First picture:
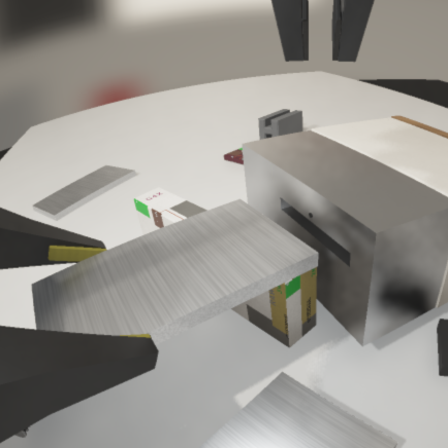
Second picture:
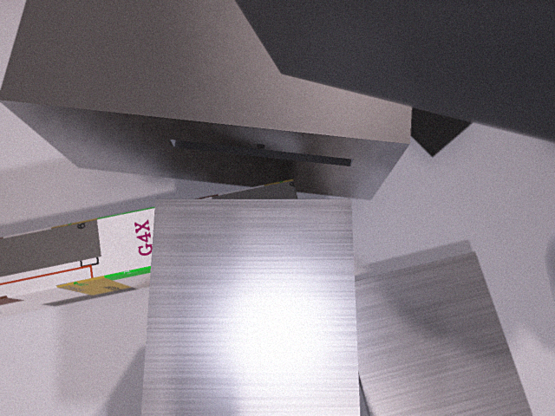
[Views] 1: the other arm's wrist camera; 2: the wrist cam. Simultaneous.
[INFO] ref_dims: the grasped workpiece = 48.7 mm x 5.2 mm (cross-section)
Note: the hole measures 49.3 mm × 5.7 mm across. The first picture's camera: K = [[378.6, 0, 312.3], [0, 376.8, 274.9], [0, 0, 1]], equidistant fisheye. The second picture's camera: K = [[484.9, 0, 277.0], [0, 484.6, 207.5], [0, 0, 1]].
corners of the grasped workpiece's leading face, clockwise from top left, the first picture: (240, 198), (318, 252), (318, 265), (241, 210)
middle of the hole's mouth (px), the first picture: (311, 228)
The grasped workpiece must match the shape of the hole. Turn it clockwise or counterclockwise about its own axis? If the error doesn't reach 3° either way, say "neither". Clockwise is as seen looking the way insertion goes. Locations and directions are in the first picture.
neither
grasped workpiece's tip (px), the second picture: (253, 201)
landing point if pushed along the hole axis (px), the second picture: (261, 146)
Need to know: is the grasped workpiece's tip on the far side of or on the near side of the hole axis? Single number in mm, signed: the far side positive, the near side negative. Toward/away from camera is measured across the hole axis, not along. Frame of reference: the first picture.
-2.8
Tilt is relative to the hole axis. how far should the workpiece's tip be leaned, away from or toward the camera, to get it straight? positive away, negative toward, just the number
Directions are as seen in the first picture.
-5.4°
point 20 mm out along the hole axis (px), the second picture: (252, 224)
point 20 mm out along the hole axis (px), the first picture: (263, 243)
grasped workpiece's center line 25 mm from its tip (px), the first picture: (211, 253)
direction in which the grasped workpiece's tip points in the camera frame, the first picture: [0.78, -0.39, 0.49]
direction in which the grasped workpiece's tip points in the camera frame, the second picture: [0.00, -0.97, 0.25]
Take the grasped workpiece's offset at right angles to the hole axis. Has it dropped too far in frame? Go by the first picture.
No
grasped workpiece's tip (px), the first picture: (274, 228)
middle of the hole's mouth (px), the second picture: (261, 153)
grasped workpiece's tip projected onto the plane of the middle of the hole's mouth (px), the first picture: (311, 216)
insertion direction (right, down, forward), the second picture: [0.11, -0.96, 0.25]
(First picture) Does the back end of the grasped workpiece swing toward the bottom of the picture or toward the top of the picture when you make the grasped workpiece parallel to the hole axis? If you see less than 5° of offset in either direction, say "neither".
neither
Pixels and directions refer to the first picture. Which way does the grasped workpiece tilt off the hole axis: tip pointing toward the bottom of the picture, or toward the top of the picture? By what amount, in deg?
up, 3.9°
